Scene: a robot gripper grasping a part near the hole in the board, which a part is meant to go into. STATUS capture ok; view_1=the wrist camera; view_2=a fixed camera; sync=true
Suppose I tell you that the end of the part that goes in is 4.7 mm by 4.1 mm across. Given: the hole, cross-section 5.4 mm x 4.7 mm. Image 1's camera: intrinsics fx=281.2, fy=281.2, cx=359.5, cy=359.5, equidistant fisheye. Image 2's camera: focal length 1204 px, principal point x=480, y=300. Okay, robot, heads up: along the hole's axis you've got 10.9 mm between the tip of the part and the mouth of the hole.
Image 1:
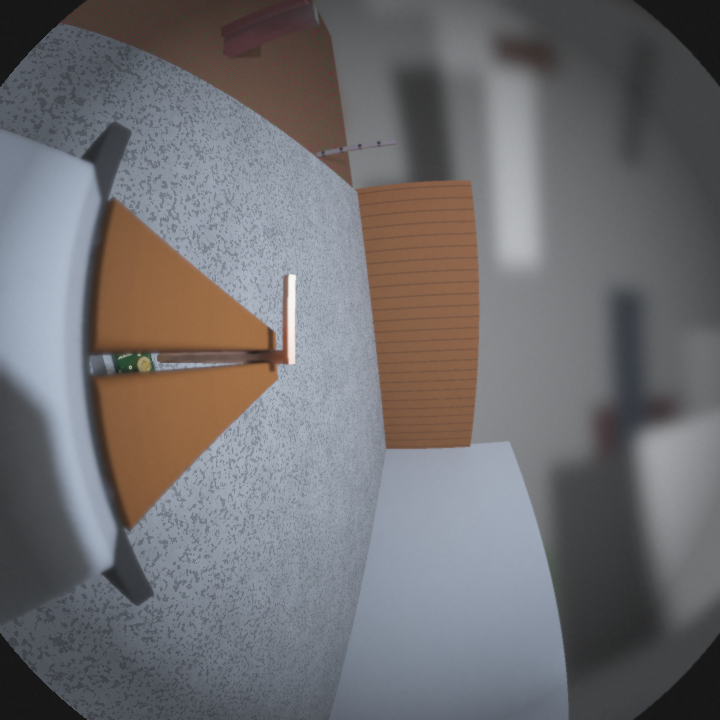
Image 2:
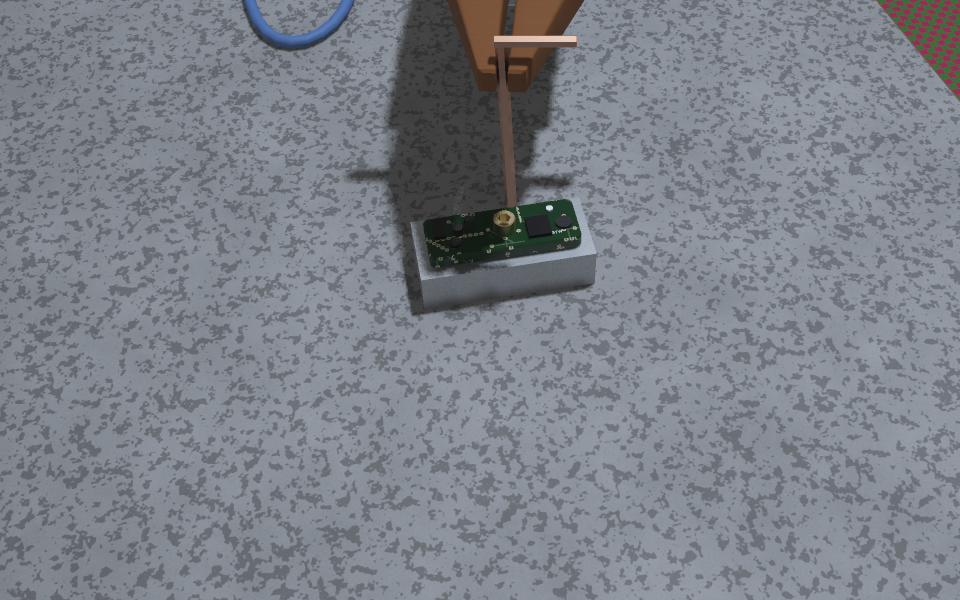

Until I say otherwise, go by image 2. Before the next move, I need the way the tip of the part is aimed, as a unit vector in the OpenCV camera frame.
[0.07, 0.70, 0.71]

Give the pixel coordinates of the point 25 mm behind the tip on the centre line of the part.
x=508, y=156

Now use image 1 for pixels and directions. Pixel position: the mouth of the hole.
x=144, y=365

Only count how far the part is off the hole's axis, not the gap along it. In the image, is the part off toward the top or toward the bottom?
Top

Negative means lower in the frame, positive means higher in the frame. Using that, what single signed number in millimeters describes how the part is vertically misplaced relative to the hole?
+3.2 mm

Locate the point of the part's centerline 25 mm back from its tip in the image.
x=188, y=357

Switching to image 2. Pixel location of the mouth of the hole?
x=504, y=217

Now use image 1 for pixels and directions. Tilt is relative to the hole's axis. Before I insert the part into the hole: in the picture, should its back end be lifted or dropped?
Lifted

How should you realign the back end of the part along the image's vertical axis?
Tilt it up

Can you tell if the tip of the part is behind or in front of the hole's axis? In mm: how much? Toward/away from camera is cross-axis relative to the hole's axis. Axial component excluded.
behind, 2.6 mm

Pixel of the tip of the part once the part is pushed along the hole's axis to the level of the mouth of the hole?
x=148, y=358

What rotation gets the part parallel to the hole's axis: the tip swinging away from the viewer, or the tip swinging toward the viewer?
toward

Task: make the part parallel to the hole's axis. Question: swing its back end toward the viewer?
no

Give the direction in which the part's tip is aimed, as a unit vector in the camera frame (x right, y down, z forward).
[-0.96, 0.00, 0.29]

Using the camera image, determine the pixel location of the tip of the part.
x=159, y=358

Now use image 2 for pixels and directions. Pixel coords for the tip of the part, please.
x=511, y=204

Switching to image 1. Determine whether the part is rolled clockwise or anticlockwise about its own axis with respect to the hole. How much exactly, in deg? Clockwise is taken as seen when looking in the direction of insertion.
Can't tell exactly from this view: probably between 29.0° clockwise and 0.0°. I'd look again from closer, or from another side.

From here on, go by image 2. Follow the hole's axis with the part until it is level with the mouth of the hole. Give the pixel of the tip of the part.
x=511, y=222

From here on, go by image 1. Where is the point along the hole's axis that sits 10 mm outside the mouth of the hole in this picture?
x=155, y=364

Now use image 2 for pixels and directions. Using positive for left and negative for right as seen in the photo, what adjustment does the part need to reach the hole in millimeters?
+3.0 mm

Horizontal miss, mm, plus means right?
3.0 mm
